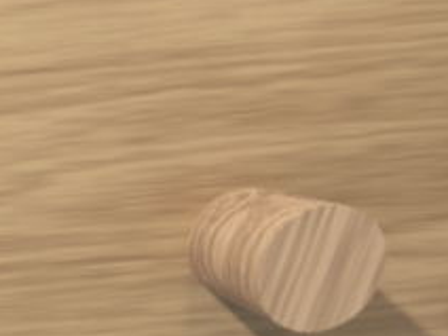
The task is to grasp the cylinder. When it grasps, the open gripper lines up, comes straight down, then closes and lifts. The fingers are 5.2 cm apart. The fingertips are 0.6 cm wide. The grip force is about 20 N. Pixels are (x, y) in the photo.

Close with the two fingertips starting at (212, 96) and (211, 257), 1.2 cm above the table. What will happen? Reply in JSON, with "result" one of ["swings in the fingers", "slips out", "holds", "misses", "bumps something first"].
{"result": "bumps something first"}
